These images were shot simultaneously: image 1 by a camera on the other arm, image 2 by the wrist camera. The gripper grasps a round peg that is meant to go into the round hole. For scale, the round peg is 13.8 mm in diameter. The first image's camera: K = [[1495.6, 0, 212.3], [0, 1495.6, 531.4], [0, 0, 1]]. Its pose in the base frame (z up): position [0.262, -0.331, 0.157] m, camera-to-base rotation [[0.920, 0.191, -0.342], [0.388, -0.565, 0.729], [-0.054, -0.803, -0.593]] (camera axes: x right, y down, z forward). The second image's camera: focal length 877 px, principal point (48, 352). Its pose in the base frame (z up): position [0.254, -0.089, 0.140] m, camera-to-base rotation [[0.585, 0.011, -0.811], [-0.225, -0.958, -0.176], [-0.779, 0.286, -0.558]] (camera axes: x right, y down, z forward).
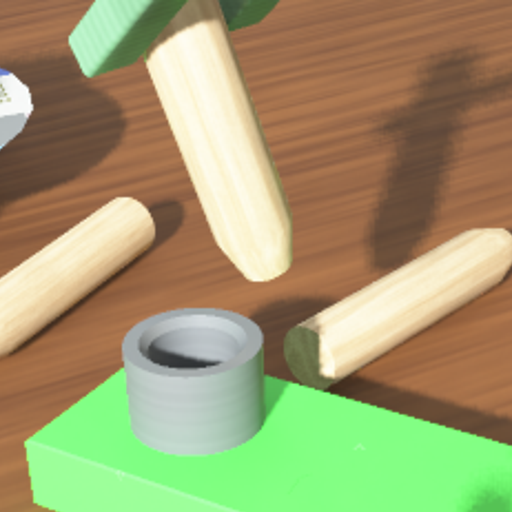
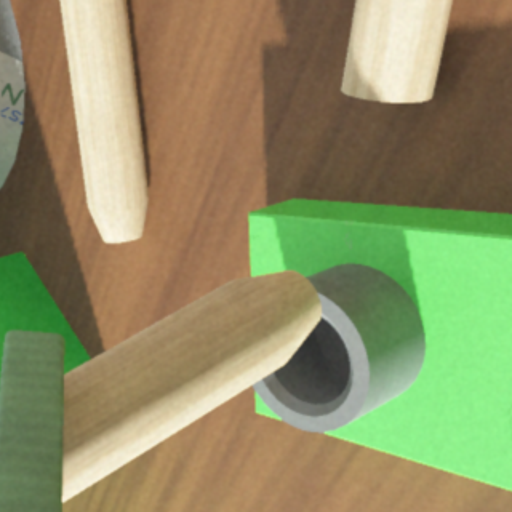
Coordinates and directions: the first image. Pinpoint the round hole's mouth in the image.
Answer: (192, 341)

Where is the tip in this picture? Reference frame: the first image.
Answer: (268, 266)

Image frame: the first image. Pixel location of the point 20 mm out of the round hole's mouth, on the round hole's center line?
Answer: (184, 234)

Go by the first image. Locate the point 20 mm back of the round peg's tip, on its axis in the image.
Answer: (231, 167)

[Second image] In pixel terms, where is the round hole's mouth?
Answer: (301, 360)

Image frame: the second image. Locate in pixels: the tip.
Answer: (298, 297)

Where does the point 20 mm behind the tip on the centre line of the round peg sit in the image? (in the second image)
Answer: (189, 362)

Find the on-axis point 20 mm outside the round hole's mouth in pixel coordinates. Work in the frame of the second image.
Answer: (217, 399)

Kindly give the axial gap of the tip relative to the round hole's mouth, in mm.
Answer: 9.7 mm

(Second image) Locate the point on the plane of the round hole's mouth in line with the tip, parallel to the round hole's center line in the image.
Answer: (339, 281)

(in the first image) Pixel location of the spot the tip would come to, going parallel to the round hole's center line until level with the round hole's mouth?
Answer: (270, 316)

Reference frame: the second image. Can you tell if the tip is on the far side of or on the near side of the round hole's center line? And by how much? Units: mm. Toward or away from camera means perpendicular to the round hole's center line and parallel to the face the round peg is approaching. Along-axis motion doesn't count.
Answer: near side, 13.1 mm

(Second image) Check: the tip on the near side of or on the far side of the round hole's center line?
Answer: near side

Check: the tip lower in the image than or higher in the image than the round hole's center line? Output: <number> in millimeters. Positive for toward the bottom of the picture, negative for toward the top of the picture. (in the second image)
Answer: -8.8

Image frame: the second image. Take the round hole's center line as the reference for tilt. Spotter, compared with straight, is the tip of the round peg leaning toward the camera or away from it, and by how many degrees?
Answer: Toward the camera, 16°

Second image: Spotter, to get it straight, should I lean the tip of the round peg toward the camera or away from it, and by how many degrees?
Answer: Away from the camera, 16°

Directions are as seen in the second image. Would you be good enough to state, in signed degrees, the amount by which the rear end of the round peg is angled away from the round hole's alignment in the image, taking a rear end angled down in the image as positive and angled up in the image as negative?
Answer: +7°

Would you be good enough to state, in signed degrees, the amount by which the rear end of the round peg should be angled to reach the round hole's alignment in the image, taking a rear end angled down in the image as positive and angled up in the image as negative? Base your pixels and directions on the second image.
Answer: -7°
